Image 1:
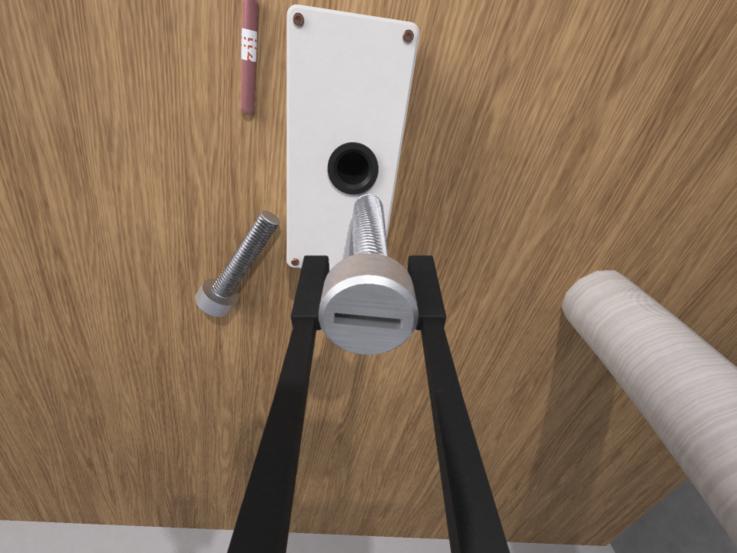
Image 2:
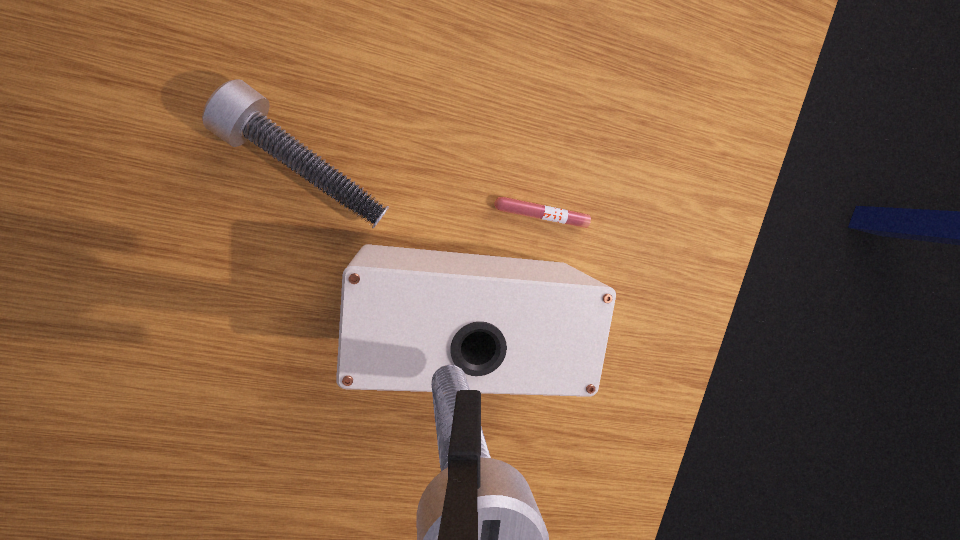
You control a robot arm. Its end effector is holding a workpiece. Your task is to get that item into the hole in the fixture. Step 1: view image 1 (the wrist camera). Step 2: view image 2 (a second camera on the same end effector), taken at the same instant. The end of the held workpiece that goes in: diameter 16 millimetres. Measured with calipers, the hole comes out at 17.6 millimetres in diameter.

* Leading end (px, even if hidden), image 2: (448, 380)
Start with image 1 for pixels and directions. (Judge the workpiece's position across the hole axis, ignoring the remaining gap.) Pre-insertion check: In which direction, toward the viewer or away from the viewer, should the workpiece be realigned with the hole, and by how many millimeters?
Toward the viewer, 17.0 mm
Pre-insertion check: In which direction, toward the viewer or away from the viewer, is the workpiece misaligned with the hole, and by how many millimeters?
Away from the viewer, 17.0 mm
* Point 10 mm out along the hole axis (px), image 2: (482, 358)
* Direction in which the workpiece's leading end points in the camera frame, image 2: [-0.16, -0.15, 0.98]
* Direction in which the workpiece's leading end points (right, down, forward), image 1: [0.00, -0.52, 0.85]
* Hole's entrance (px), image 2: (479, 350)
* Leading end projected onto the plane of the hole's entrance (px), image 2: (446, 366)
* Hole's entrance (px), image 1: (353, 169)
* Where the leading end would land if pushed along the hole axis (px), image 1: (367, 198)
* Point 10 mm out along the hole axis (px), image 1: (353, 174)
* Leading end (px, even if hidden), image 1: (368, 207)
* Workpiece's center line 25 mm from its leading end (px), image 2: (454, 407)
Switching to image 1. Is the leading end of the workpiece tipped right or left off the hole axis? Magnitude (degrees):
3.1° right
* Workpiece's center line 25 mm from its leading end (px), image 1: (368, 226)
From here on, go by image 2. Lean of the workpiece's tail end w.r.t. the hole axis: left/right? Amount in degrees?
0.8° right
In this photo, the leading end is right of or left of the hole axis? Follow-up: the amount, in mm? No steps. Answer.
17.7 mm left
